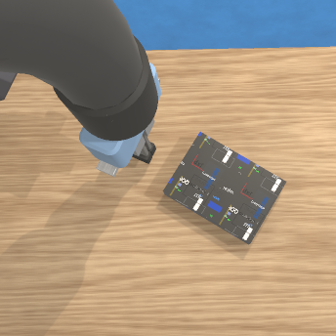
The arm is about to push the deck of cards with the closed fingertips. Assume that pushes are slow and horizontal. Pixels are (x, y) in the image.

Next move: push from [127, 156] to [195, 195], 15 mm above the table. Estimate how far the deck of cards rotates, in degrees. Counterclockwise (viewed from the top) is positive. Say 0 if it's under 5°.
17
